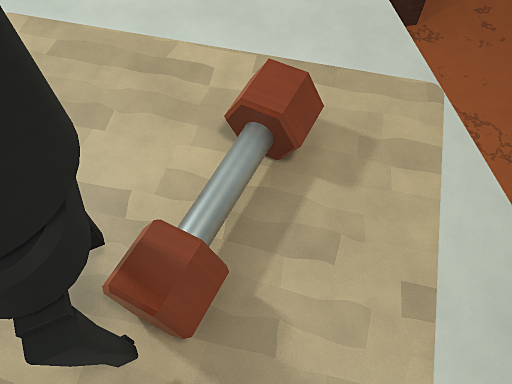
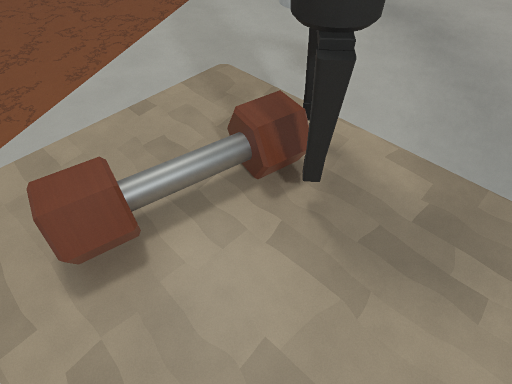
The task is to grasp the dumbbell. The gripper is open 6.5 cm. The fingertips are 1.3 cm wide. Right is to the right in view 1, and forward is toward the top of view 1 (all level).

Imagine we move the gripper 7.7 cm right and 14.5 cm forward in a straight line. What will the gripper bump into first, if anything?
The dumbbell
